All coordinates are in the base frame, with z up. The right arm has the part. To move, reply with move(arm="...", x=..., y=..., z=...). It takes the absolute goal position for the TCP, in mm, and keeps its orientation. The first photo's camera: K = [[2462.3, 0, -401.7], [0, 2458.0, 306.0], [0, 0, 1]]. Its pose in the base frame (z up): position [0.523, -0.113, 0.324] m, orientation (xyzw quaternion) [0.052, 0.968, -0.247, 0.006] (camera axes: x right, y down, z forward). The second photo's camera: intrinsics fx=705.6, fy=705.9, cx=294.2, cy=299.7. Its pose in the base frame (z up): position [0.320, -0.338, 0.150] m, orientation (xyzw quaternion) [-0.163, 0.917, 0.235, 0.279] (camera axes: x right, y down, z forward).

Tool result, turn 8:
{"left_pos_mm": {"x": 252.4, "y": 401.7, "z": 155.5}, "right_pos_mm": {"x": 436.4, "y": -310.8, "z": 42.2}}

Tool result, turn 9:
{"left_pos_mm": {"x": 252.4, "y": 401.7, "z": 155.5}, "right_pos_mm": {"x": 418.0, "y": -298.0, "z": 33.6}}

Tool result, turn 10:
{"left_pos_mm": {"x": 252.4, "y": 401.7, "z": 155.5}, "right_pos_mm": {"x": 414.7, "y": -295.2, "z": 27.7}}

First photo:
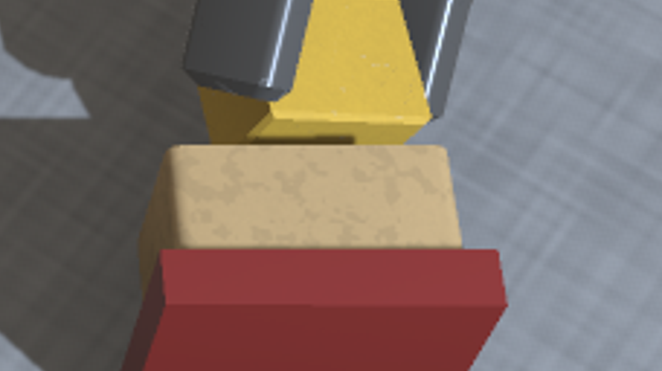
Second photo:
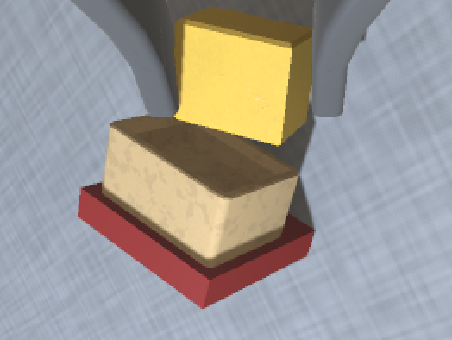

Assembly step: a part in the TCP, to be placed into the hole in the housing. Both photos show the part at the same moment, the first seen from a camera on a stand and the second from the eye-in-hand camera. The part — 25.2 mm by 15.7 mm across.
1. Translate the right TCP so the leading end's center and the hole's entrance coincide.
move(arm="right", x=422.3, y=-286.9, z=29.3)

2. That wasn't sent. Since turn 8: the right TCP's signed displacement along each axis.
{"x": -21.7, "y": 15.6, "z": -14.5}

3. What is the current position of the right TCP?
{"x": 414.7, "y": -295.2, "z": 27.7}
